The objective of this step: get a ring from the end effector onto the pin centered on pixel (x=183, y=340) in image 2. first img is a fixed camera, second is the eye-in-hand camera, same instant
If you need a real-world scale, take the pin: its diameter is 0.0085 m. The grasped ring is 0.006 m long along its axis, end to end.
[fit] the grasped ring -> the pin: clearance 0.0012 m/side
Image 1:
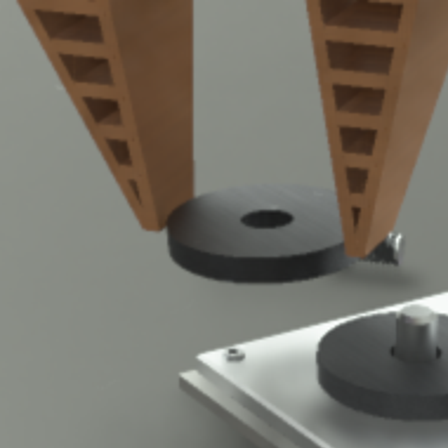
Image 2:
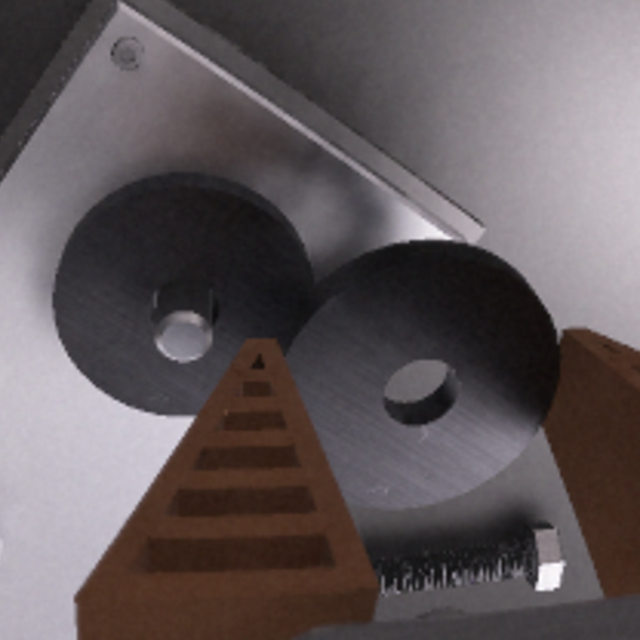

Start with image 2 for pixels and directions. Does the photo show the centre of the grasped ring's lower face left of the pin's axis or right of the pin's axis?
Right

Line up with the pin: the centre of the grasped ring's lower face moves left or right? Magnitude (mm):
31.6 mm left

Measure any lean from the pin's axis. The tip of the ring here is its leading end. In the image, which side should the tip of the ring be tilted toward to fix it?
Right

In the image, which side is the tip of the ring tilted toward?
Left
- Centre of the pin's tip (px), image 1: (416, 310)
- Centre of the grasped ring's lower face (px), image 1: (269, 246)
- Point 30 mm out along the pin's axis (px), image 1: (419, 170)
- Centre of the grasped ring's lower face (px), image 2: (411, 370)
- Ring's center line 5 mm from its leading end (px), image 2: (420, 389)
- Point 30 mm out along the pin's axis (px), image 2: (180, 468)
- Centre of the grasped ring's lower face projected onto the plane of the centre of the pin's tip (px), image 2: (401, 339)
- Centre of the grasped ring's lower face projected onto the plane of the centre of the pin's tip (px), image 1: (270, 283)

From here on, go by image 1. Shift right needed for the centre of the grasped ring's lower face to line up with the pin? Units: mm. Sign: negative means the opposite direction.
+29.9

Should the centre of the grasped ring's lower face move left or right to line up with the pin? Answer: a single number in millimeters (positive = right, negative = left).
+29.9
